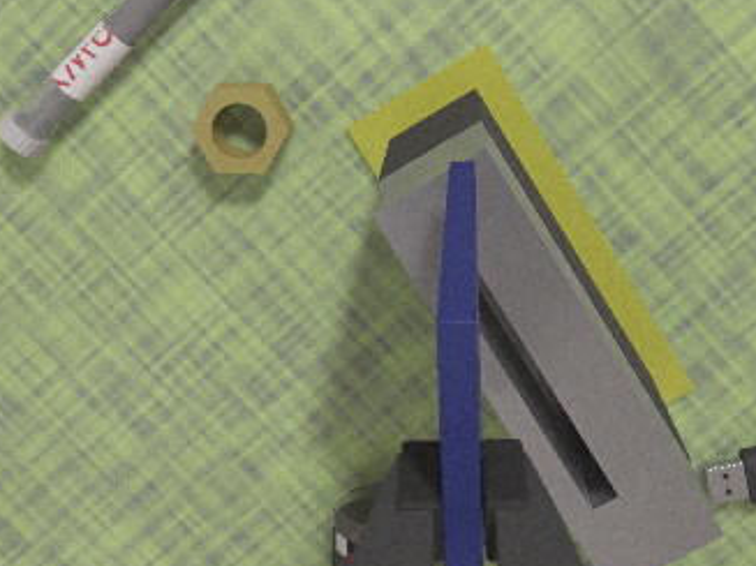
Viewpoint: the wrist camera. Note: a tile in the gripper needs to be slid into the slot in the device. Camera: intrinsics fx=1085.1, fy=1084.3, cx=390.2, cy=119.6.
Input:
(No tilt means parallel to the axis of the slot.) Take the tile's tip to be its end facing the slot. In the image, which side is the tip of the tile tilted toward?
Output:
Right
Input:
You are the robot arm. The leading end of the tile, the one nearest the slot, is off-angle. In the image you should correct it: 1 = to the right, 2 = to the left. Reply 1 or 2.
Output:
2
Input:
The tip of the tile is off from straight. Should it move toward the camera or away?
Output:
away
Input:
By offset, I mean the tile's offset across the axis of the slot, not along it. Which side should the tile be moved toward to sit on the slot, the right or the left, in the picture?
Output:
right
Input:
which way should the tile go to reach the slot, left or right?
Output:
right
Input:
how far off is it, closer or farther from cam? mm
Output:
closer, 26 mm
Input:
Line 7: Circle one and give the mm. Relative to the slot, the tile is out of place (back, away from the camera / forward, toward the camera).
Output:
Forward, toward the camera, 26 mm
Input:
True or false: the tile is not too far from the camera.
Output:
True
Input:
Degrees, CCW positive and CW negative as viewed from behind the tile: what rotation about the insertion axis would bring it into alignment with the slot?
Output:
29°
